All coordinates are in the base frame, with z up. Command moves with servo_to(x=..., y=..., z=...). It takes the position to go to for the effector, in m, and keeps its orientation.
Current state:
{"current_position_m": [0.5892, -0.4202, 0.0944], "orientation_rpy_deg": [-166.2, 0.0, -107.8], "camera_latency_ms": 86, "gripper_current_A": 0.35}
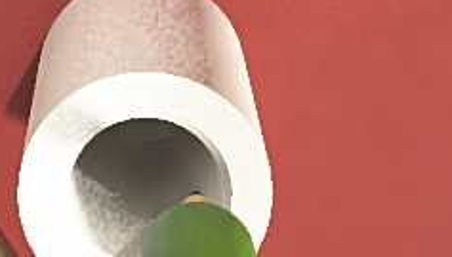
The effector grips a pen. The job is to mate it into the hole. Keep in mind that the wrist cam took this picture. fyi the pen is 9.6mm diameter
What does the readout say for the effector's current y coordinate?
-0.4202
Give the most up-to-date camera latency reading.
86 ms
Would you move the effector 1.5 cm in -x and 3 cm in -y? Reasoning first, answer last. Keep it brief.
Now at [0.5892, -0.4202, 0.0944]
Move by [-0.0150, -0.0300, 0.0000]
x: 0.5892 - 0.0150 = 0.5742
y: -0.4202 - 0.0300 = -0.4502
z: 0.0944 + 0.0000 = 0.0944
So: servo_to(x=0.5742, y=-0.4502, z=0.0944)
